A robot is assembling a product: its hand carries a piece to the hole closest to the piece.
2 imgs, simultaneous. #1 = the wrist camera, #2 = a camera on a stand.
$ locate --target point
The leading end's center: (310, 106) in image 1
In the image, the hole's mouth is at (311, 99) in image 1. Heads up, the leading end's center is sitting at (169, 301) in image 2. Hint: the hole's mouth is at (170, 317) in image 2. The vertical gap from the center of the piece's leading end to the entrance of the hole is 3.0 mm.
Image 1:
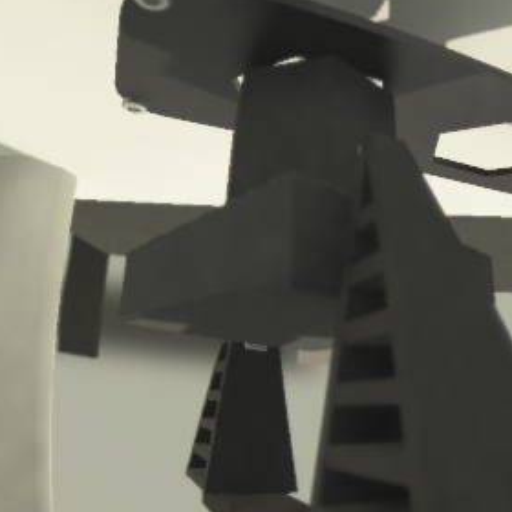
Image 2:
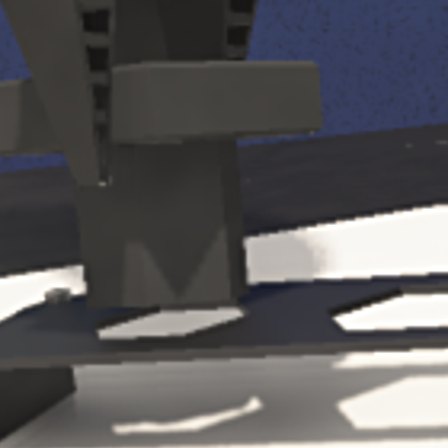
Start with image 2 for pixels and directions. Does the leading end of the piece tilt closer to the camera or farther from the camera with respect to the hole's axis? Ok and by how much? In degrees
closer, 9 deg
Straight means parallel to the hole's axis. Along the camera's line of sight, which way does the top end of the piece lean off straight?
Away from the camera
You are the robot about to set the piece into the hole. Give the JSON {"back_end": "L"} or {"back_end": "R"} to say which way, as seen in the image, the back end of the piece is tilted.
{"back_end": "R"}
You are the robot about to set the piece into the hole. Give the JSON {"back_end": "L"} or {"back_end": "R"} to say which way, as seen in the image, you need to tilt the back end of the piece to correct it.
{"back_end": "L"}
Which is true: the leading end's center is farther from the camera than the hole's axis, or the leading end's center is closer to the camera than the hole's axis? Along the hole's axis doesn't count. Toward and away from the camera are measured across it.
farther
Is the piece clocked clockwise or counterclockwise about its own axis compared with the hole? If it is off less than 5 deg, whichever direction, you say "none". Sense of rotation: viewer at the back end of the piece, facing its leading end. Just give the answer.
clockwise
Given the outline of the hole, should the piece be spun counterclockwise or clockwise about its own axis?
counterclockwise
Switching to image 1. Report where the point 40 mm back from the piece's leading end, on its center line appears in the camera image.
(305, 294)
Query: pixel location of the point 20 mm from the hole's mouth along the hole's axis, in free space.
(302, 186)
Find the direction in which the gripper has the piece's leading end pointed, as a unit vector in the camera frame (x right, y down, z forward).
[0.00, -0.91, 0.41]
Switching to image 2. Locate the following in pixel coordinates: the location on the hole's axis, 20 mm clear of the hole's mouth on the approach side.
(155, 222)
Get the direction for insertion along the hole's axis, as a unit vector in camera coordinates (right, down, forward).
[0.12, 0.93, 0.35]
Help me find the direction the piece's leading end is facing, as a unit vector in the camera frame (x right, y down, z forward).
[0.07, 0.98, 0.20]
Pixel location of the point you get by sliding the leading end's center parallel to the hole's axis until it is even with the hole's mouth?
(171, 315)
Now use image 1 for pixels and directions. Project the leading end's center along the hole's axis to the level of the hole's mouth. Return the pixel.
(312, 94)
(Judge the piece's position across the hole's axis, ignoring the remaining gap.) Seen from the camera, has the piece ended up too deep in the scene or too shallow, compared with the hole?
Too shallow
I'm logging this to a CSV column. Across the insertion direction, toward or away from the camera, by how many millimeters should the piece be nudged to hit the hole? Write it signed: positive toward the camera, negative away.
-3
